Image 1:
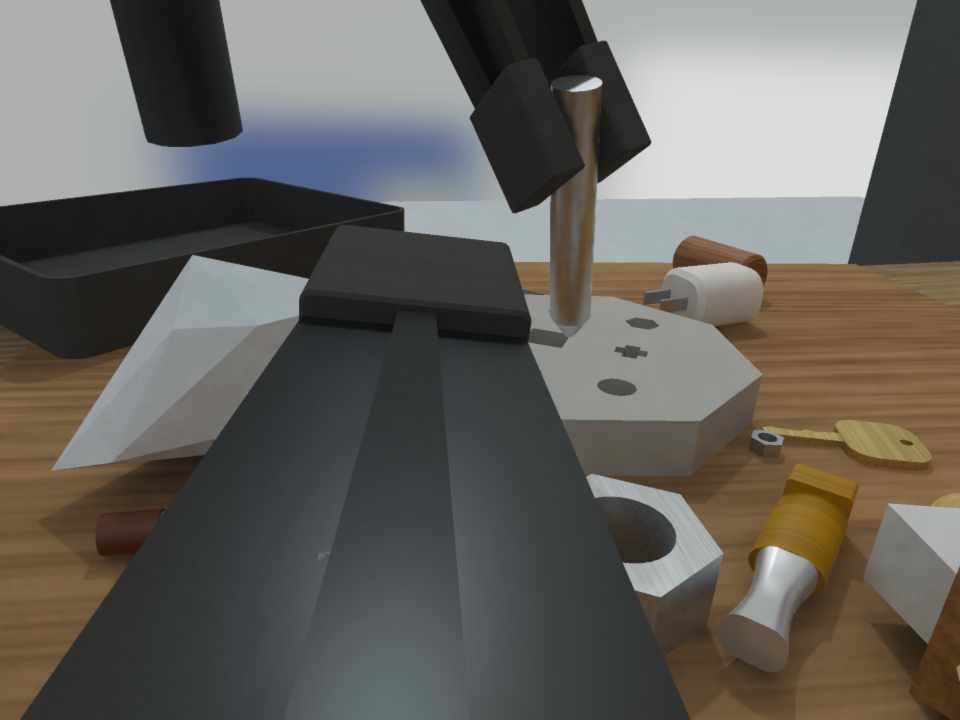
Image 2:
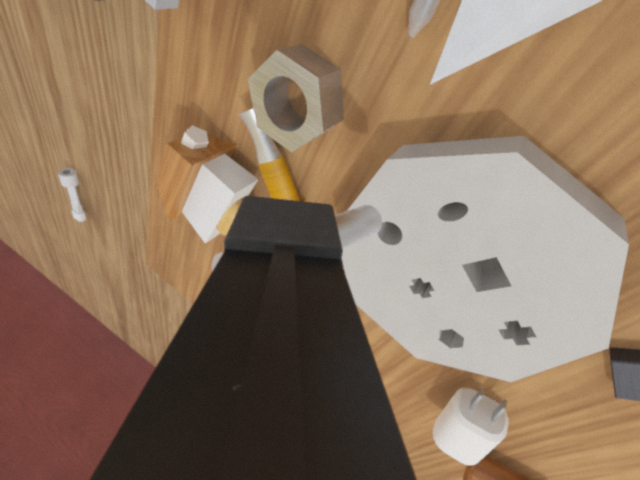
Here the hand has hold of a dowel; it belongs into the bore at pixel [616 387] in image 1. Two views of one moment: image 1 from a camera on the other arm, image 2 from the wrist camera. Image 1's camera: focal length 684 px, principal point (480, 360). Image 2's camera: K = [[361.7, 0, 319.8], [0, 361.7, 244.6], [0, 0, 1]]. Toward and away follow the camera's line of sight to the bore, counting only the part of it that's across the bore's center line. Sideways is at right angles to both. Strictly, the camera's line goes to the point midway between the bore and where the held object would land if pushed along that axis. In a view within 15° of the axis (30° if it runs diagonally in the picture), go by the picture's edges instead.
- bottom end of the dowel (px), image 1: (569, 333)
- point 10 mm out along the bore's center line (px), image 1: (620, 359)
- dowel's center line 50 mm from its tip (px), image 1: (573, 177)
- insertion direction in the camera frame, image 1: [-0.04, 0.91, 0.40]
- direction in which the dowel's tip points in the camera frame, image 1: [0.06, 0.78, 0.62]
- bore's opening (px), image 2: (389, 233)
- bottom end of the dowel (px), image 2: (377, 216)
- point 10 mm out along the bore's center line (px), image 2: (381, 244)
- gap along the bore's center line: 22.3 mm
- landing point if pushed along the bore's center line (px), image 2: (397, 193)
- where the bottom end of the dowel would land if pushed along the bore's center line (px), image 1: (562, 399)
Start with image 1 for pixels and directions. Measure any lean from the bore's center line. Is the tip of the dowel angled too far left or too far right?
Too far right
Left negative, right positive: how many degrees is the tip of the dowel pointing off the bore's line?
3°
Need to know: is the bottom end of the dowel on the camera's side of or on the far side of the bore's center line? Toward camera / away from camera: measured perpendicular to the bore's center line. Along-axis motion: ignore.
camera's side
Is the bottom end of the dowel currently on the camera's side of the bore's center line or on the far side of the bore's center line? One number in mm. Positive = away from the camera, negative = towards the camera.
-14.2
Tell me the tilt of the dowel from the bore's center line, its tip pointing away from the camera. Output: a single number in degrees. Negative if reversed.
16
